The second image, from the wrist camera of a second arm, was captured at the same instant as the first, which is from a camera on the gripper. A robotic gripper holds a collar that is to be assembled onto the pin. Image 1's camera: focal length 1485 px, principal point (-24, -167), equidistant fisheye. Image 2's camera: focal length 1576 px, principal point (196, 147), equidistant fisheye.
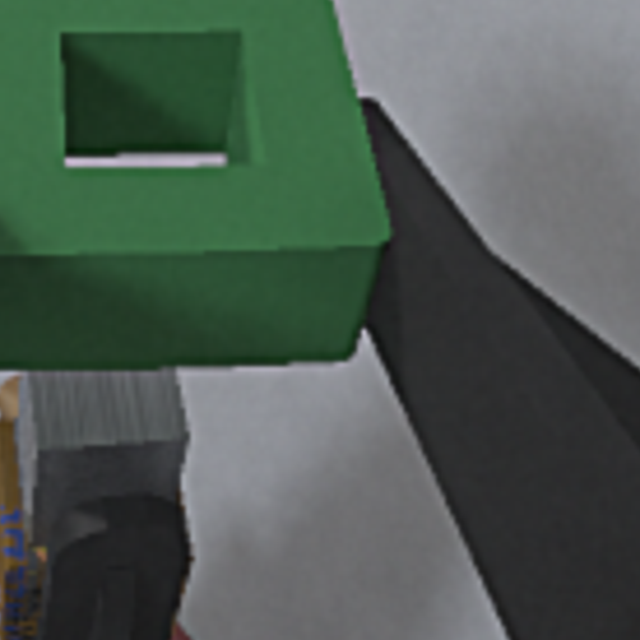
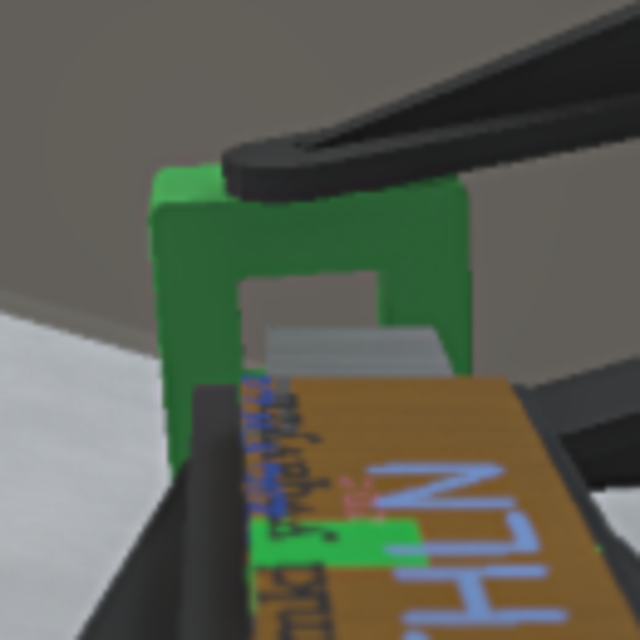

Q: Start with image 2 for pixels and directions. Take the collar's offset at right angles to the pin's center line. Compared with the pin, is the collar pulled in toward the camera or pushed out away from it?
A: Pushed out
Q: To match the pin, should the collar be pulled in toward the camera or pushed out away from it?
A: Pulled in
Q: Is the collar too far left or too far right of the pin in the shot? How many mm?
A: Left, 1.6 mm
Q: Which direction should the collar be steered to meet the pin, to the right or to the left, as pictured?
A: It should be steered to the right.
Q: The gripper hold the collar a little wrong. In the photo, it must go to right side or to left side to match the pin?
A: Right side
